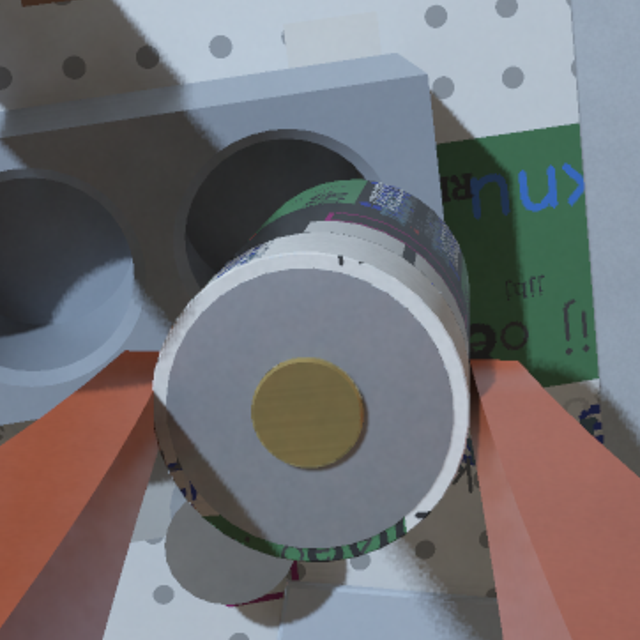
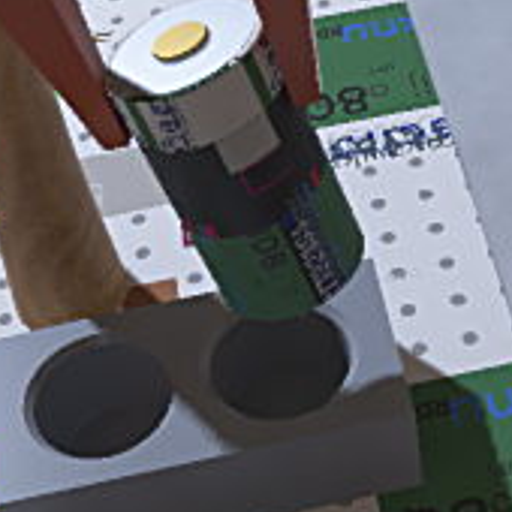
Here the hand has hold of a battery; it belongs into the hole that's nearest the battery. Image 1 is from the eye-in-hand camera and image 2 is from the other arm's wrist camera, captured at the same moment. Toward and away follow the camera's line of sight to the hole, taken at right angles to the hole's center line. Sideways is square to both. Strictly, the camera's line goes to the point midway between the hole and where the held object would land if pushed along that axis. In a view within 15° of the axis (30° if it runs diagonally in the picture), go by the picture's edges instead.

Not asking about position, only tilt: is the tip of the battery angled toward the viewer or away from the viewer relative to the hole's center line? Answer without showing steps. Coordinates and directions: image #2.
toward
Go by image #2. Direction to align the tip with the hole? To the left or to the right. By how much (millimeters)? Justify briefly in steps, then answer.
Tip at (292, 264), hole at (278, 355)
Gap along the axis ≈ 30.4 mm
Pushed straight in, it lands at (309, 352)
Its miss has a component of 31.1 px to the right
Scale that way ≈ 4.34 px/mm
Offset = 31.1 / 4.34 = 7.2 mm
Answer: left, 7.2 mm
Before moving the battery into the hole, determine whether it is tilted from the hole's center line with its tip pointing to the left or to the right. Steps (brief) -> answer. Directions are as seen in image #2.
Tip at (292, 264)
50 mm back along its center line: (203, 87)
If it were straight, that would be at (260, 89)
The difference has a component of 55.8 px to the left
At about 5.2 px/mm, that's 55.8 / 5.2 = 10.7 mm
Its tail end leans asin(10.7 / 50) = 12° that way, so its tip points to the right
Answer: right
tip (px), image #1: (355, 291)
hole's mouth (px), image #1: (285, 239)
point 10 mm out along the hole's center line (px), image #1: (292, 255)
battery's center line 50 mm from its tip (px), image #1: (319, 382)
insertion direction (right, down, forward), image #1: [-0.11, -0.24, 0.96]
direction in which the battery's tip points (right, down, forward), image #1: [0.12, -0.15, 0.98]
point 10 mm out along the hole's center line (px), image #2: (272, 328)
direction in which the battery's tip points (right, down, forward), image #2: [0.26, 0.63, 0.73]
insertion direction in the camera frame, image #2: [0.02, 0.60, 0.80]
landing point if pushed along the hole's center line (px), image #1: (328, 238)
